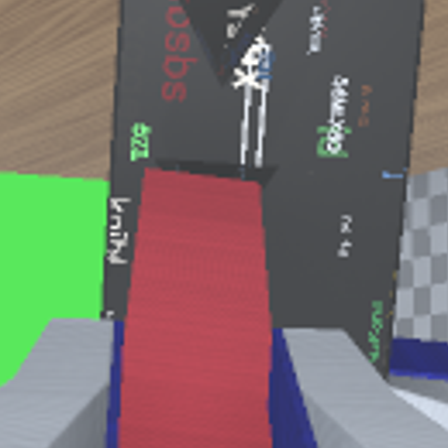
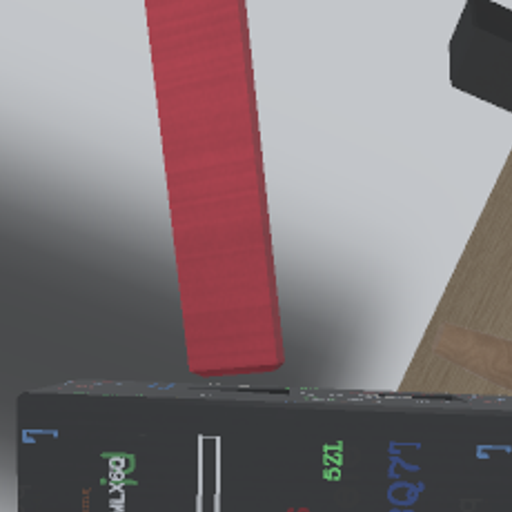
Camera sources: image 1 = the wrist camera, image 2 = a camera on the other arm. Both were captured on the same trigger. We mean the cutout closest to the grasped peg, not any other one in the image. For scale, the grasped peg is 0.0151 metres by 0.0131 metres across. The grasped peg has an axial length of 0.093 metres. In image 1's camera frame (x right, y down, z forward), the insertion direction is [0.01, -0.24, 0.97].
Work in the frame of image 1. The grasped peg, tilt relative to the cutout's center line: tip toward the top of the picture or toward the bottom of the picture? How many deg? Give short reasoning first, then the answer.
Tip at [197, 204]
50 mm back along its center line: [194, 343]
If it were straight, that would be at [202, 283]
The difference has a component of 60.4 px toward the bottom of the picture
At about 9.04 px/mm, that's 60.4 / 9.04 = 6.7 mm
Its tail end leans asin(6.7 / 50) = 8° that way, so its tip points toward the top of the picture
=> 8° up

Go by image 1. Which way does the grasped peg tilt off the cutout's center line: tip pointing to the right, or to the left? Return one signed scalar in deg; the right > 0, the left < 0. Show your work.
Tip at [197, 204]
50 mm back along its center line: [194, 343]
If it were straight, that would be at [202, 283]
The difference has a component of 8.5 px to the left
At about 9.35 px/mm, that's 8.5 / 9.35 = 0.9 mm
Its tail end leans asin(0.9 / 50) = 1° that way, so its tip points to the right
=> 1

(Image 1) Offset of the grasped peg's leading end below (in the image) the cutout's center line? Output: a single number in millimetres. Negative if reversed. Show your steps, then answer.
Tip at [197, 204], cutout at [214, 198]
Gap along the axis ≈ 2.4 mm
Pushed straight in, it lands at [197, 201]
Its miss has a component of 3.3 px toward the bottom of the picture
Scale that way ≈ 7.31 px/mm
Offset = 3.3 / 7.31 = 0.5 mm
=> 0.5

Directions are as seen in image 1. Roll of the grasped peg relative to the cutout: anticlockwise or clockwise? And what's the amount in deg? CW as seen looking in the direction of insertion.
4° clockwise
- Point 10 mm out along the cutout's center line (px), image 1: [215, 210]
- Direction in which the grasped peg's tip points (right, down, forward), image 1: [0.03, -0.37, 0.93]
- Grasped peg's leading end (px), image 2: [251, 372]
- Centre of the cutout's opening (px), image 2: [254, 390]
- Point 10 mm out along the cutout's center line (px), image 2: [256, 318]
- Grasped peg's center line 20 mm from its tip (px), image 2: [235, 229]
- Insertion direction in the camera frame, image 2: [-0.04, 0.99, 0.17]
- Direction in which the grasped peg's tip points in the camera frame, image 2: [0.09, 0.98, 0.17]
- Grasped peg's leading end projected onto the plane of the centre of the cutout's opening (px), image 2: [251, 389]

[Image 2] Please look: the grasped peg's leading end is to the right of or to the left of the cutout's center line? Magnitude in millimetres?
0.5 mm left
